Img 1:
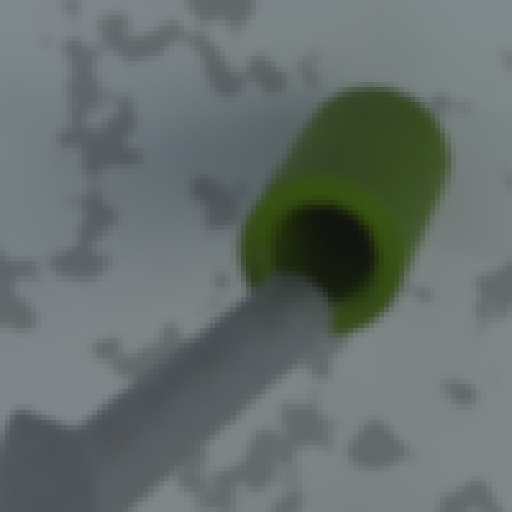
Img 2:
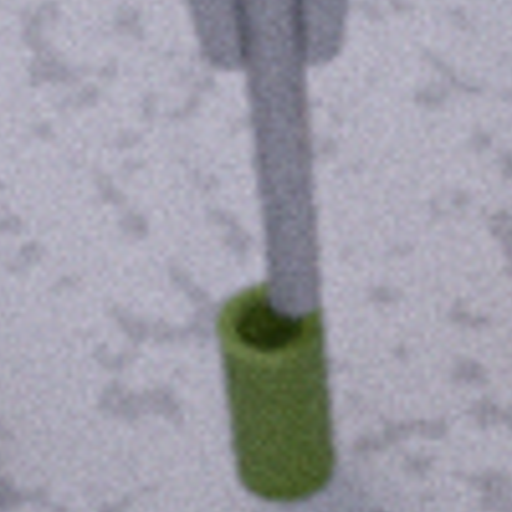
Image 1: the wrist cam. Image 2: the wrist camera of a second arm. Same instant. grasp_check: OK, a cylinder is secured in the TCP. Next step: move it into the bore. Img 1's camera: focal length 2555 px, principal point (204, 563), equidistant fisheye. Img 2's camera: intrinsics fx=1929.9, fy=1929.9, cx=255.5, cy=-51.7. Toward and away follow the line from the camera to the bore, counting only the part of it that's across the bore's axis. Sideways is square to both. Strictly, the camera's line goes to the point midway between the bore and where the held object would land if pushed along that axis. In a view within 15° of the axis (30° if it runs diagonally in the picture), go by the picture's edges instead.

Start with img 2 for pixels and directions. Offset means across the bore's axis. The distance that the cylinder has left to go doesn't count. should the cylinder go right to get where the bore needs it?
no
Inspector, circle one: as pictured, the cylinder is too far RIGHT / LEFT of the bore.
Right
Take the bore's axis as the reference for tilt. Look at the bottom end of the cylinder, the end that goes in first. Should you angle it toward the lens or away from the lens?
toward
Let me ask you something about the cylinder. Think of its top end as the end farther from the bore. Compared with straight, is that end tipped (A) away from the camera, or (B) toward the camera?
B
